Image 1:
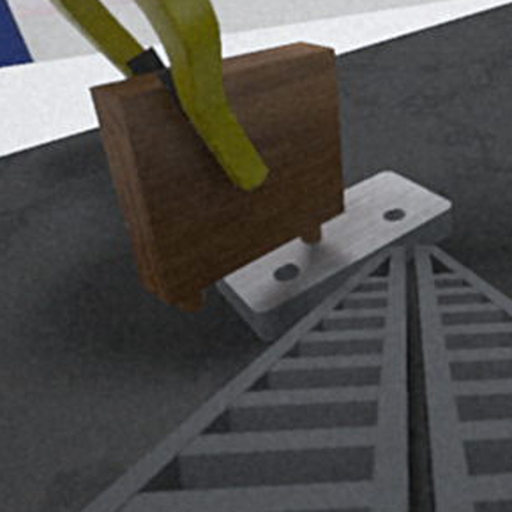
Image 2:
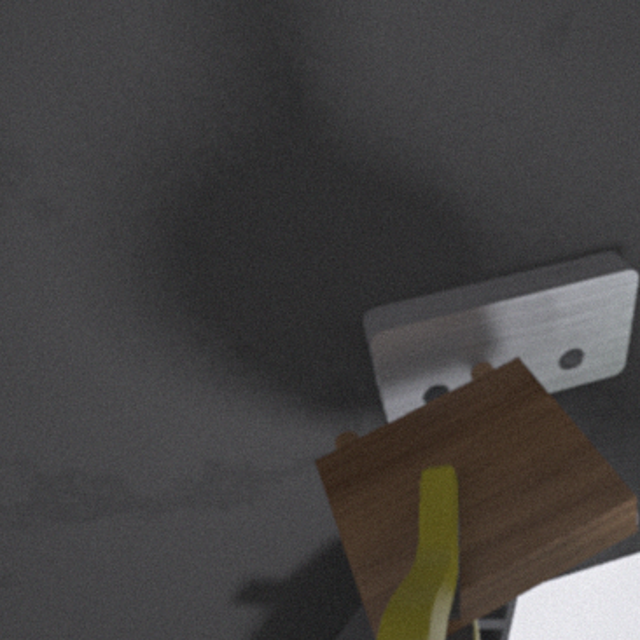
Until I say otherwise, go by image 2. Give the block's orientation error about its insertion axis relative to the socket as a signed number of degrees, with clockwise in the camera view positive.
-11°

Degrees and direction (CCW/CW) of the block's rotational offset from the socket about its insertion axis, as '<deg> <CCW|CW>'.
11 CCW

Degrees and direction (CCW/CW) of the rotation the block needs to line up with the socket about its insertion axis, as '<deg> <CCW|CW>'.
11 CW

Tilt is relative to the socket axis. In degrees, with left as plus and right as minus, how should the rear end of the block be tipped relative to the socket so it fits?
+6°

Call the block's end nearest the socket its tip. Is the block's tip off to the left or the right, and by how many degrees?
The left, 6°

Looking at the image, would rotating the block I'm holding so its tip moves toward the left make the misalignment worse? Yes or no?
Yes

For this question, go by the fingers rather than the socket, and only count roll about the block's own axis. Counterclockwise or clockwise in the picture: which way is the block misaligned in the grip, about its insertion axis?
counterclockwise

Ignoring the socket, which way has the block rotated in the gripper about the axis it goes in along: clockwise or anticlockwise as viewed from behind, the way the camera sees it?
anticlockwise

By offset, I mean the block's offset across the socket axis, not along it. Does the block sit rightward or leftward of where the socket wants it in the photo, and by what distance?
Leftward, 23 mm

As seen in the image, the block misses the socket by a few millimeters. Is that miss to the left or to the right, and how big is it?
To the left, 23 mm
